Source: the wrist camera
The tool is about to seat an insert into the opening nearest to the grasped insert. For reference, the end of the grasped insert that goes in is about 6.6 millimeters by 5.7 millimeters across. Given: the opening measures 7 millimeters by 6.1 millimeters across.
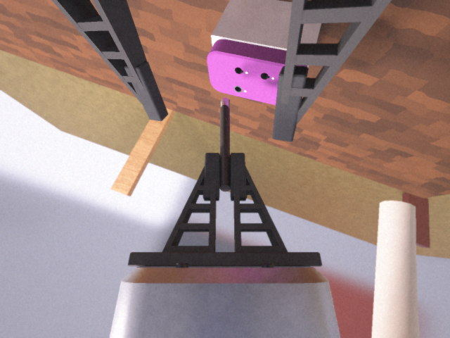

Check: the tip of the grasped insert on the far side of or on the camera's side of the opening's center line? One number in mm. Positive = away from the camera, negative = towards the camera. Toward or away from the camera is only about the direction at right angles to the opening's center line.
3.4
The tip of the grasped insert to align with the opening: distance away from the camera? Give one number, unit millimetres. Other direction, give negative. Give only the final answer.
-3.4
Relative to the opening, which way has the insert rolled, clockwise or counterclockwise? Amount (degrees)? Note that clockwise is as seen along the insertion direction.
Hard to tell from this view: probably between 22° clockwise and 13° counterclockwise. A closer look or another angle would help.
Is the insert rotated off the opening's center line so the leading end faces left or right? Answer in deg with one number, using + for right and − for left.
-17
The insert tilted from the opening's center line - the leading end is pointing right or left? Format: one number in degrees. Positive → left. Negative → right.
17
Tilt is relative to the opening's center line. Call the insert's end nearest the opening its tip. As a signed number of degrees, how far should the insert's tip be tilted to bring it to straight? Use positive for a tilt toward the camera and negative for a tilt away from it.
+11°
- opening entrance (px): (238, 70)
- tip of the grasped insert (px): (225, 100)
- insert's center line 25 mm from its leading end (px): (225, 126)
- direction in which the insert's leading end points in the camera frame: [0.00, -0.90, 0.43]
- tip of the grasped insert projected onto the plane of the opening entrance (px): (236, 73)
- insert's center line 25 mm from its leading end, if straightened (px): (213, 126)
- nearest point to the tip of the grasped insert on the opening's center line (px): (226, 98)
